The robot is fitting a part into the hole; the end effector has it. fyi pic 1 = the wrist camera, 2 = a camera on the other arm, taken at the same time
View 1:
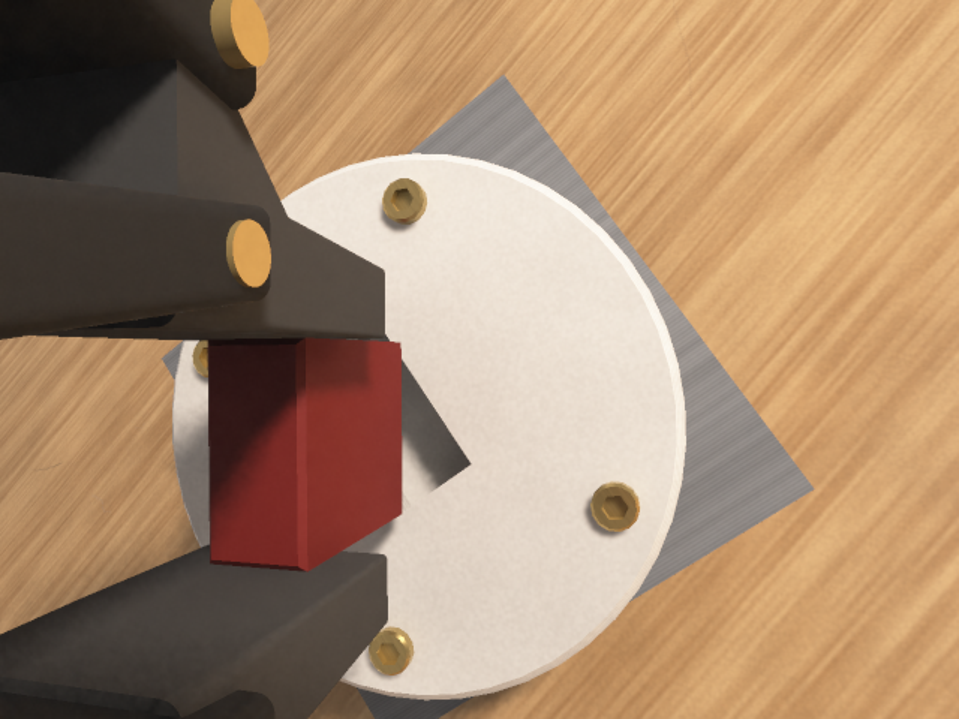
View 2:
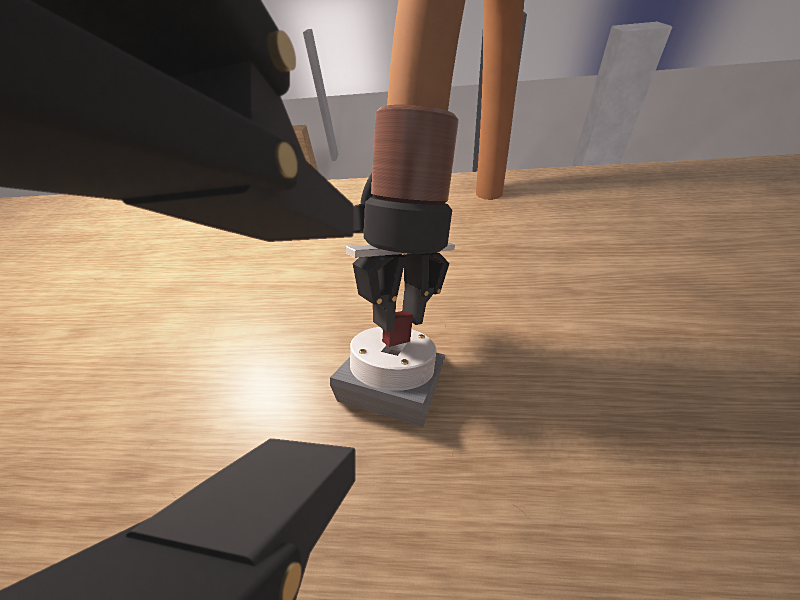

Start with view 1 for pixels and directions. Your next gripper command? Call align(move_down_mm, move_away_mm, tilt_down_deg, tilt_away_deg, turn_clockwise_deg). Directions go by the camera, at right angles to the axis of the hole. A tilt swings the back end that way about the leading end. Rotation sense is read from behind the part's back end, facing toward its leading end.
align(-1.8, 0.2, -1, 0, -35)
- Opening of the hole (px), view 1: (374, 413)
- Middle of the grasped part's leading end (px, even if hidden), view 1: (365, 426)
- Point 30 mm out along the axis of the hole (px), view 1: (262, 429)
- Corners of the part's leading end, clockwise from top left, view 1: (332, 348), (398, 347), (399, 507), (333, 504)
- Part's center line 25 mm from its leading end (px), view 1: (271, 449)
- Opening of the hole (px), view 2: (394, 346)
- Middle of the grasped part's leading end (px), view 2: (396, 342)
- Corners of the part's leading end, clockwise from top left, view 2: (383, 342), (402, 337), (409, 341), (389, 347)
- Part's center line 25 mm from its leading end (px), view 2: (398, 317)
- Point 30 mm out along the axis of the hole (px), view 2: (396, 317)
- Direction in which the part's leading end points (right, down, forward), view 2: [-0.09, 0.93, 0.35]
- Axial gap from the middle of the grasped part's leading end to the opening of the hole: 4.2 mm
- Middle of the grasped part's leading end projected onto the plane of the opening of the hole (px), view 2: (395, 346)
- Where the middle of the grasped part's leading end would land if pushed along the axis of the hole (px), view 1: (377, 424)
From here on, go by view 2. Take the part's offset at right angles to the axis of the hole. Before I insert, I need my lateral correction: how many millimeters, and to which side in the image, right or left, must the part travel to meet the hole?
1.1 mm, left
